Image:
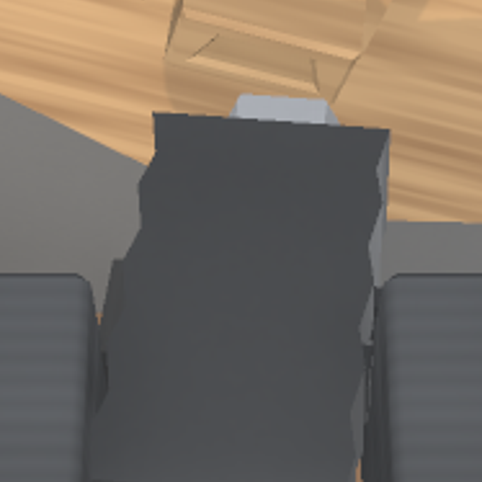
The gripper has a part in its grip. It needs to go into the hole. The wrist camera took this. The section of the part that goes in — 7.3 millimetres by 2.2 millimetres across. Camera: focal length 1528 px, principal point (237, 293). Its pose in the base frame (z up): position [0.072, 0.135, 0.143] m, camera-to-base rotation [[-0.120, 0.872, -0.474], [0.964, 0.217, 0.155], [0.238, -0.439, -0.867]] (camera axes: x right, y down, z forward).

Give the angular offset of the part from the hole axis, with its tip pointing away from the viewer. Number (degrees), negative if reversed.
0.4

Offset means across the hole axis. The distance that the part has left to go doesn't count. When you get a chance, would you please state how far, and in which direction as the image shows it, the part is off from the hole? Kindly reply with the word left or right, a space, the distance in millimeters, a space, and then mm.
right 2 mm

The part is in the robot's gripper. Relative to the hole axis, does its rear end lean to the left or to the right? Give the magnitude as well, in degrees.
left, 0.9 deg

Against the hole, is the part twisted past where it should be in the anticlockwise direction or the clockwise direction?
anticlockwise

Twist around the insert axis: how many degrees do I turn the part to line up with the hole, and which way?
17.5°, clockwise

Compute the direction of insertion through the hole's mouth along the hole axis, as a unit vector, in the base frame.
[-1.00, 0.00, 0.00]

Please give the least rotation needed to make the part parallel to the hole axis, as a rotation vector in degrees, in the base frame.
[0, 0, 1]

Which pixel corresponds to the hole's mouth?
(259, 62)

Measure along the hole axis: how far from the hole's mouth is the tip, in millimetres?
2 mm

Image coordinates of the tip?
(284, 106)

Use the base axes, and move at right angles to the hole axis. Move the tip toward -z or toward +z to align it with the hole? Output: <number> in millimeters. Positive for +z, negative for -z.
1

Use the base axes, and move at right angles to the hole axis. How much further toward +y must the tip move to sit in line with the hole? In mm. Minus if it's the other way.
-2

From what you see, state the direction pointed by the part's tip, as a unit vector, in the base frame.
[-1.00, 0.02, 0.00]

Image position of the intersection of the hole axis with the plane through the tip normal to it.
(255, 90)

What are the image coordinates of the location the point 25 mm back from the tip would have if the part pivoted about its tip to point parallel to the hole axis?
(237, 469)

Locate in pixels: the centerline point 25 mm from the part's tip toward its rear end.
(230, 466)

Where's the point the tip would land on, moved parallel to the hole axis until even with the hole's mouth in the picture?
(287, 79)

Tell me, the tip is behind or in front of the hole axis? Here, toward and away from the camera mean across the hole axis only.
behind

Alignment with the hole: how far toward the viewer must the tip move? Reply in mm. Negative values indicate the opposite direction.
1
